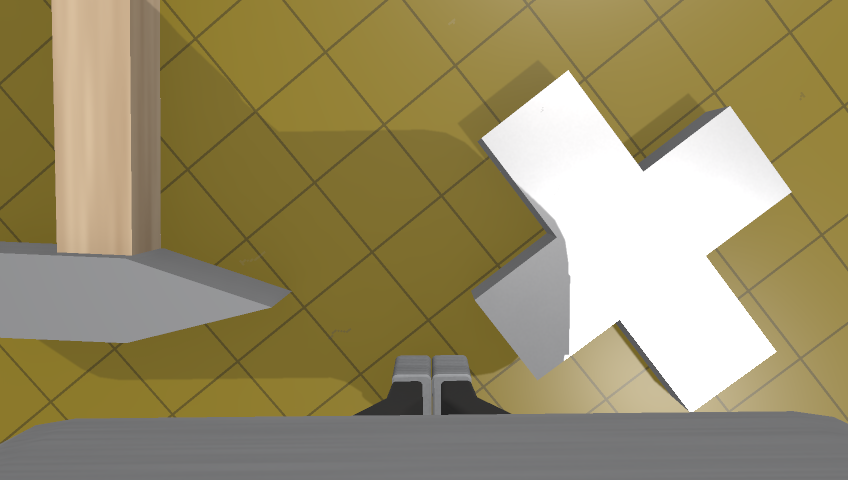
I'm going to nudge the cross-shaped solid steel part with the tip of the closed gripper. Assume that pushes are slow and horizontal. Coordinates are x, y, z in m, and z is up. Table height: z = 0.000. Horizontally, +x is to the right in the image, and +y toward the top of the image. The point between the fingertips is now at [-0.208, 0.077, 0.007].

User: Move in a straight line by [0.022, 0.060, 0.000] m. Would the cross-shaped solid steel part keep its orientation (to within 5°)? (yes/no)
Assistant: no

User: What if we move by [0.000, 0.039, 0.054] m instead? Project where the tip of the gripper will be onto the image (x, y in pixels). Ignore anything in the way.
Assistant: [433, 291]

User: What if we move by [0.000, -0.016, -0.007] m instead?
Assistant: [431, 441]
